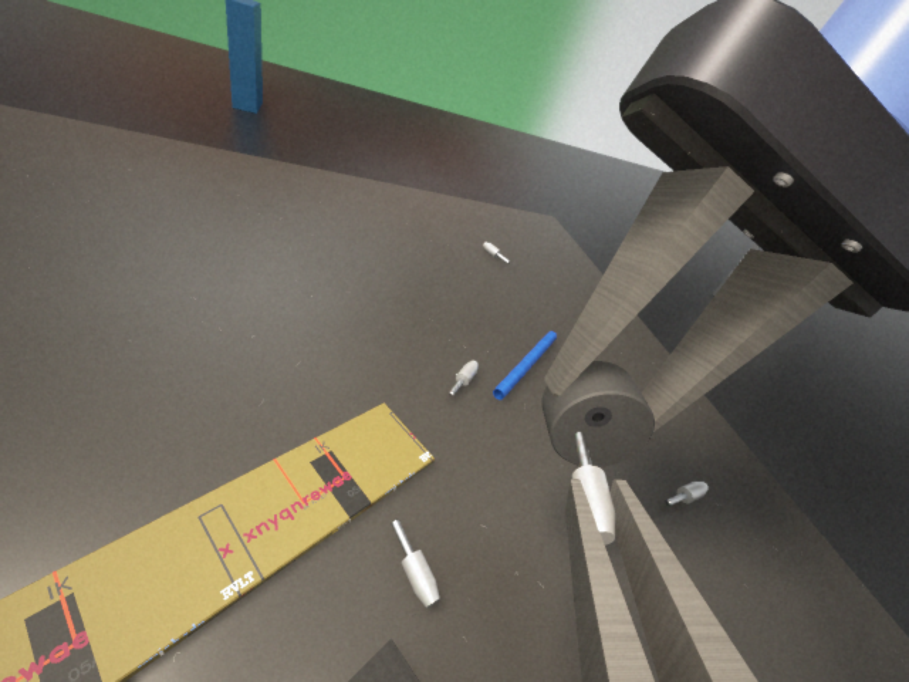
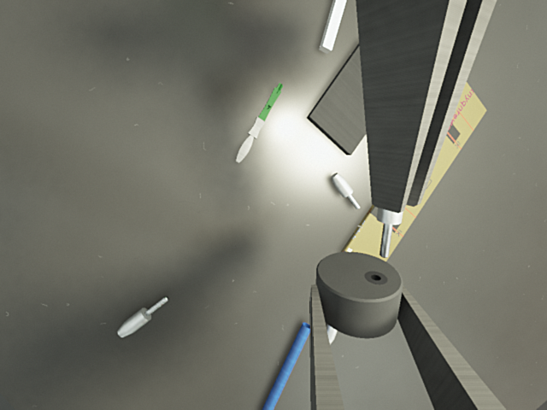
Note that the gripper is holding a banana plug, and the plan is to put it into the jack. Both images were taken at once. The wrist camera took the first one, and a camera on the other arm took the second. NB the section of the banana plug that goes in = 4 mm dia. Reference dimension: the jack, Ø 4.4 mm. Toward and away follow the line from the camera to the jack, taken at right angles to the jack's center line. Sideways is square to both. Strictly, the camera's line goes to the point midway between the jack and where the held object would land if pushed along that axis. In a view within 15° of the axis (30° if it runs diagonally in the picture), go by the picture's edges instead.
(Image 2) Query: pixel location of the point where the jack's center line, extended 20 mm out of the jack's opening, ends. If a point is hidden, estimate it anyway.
(380, 238)
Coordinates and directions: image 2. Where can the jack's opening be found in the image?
(375, 277)
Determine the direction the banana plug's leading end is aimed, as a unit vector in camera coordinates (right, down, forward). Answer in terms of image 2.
[0.00, 0.96, 0.27]
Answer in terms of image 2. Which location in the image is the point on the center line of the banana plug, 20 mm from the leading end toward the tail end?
(389, 216)
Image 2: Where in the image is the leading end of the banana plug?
(383, 256)
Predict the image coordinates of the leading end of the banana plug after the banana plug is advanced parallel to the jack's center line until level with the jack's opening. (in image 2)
(381, 268)
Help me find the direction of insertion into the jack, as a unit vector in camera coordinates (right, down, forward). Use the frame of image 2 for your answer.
[0.04, 0.94, 0.34]
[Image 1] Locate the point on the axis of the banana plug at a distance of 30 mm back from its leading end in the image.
(595, 509)
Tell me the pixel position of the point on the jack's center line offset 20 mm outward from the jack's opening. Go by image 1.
(615, 458)
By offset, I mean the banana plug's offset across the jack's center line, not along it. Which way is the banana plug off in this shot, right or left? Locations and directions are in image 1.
It's off to the left.
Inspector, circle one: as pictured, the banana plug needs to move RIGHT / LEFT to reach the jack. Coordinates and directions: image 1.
Right
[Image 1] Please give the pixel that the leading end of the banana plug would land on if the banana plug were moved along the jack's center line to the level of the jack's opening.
(574, 421)
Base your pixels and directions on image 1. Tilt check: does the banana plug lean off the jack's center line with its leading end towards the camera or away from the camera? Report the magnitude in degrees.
Towards, 0.2 deg
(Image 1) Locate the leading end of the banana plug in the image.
(579, 434)
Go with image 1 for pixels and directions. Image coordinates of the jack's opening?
(598, 417)
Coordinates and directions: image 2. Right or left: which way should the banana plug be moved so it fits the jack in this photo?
left
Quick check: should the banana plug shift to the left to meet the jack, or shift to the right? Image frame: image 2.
It should shift to the left.
